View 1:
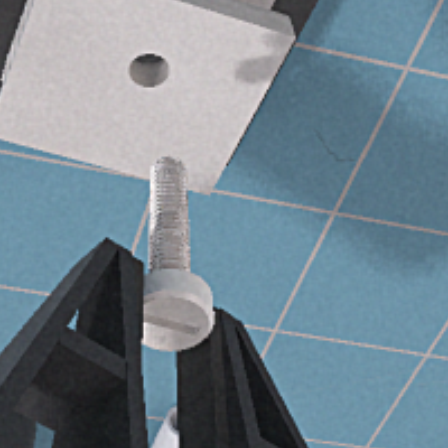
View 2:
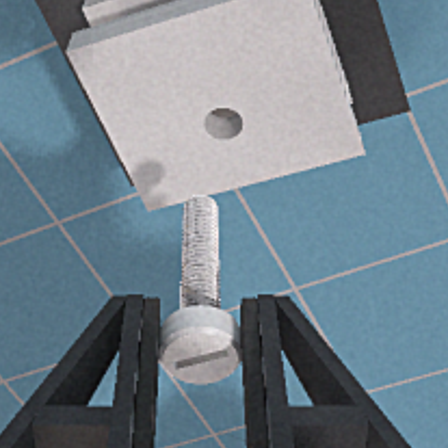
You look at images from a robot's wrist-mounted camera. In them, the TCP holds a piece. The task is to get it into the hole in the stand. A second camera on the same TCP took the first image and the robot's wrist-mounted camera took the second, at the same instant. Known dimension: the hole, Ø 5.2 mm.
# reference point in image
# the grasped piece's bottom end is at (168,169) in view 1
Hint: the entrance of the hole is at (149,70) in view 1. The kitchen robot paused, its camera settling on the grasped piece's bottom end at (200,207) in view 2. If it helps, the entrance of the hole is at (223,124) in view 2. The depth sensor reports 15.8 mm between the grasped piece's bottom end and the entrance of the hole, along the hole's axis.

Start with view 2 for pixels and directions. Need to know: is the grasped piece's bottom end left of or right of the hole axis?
left
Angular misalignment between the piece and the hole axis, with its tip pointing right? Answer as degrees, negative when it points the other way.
-2
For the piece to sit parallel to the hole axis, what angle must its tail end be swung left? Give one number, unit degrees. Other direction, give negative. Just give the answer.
2
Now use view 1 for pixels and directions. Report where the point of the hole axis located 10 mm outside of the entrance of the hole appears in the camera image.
(150,123)
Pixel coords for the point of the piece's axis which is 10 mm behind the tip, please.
(169,240)
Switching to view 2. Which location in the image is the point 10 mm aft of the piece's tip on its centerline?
(200,276)
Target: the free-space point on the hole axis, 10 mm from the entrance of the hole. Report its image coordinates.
(222,174)
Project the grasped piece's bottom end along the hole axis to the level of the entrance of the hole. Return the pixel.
(204,123)
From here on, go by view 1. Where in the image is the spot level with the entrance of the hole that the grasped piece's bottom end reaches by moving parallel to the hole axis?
(164,81)
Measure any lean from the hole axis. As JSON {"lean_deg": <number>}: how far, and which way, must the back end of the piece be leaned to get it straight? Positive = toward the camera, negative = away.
{"lean_deg": -2}
